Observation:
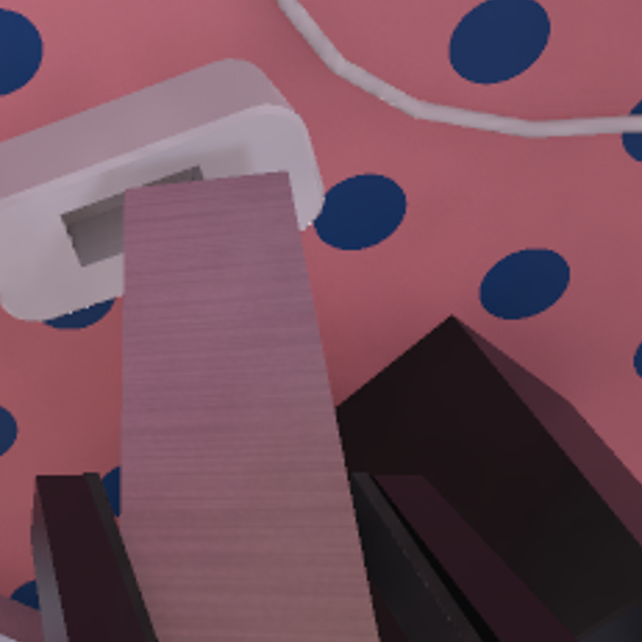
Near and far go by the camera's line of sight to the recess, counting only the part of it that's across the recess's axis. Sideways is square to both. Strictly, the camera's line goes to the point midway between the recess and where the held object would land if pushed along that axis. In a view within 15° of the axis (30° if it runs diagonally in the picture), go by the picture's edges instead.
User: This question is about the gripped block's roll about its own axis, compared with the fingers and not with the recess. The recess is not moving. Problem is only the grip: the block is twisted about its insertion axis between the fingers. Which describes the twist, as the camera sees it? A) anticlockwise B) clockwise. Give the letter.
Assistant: A
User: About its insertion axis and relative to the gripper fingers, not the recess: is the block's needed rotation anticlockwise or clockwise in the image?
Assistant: clockwise
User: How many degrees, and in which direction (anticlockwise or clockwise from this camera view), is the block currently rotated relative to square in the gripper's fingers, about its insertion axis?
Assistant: 18.6°, anticlockwise
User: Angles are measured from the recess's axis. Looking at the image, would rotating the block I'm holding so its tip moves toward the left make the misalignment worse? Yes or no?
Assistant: No
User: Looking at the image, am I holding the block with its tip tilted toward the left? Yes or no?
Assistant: No
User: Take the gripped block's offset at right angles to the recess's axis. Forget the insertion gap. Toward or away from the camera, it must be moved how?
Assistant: Away from the camera
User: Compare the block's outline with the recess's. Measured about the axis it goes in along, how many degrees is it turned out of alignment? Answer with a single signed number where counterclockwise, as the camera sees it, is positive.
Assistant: -6.2 degrees
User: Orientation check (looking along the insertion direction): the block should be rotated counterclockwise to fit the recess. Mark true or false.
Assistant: True
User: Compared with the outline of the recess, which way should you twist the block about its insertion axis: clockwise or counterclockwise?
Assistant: Twist it counterclockwise.
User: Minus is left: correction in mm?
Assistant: -10.8 mm
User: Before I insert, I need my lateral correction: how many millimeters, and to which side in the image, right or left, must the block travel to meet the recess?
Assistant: 10.8 mm, left
